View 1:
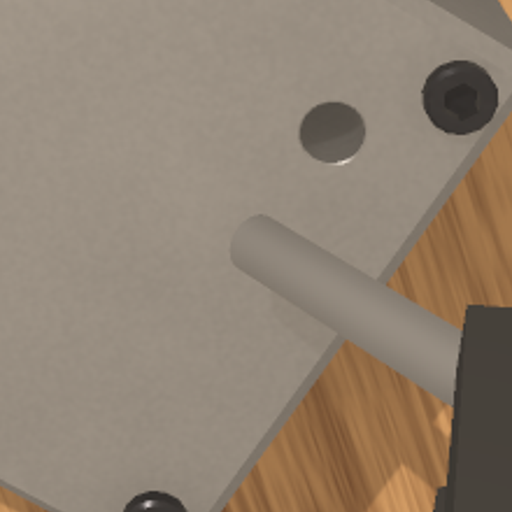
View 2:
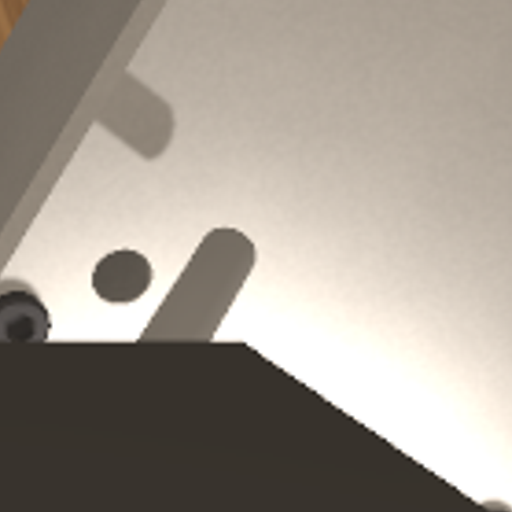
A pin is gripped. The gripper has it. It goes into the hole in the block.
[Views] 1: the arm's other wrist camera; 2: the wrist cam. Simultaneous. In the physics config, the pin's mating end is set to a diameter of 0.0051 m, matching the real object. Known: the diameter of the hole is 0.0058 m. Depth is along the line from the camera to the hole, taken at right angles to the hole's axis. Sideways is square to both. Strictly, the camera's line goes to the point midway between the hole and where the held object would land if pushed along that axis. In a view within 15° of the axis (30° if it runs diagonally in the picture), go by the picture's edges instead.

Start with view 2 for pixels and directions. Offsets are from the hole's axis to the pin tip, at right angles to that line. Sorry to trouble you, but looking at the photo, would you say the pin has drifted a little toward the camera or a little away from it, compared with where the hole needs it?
toward
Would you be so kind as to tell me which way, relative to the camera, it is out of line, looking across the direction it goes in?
Toward the camera
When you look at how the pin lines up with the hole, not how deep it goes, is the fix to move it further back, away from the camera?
Yes
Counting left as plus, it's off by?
-9.8 mm
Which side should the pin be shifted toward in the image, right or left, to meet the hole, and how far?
Left, 9.8 mm
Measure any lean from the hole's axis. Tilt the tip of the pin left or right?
Left
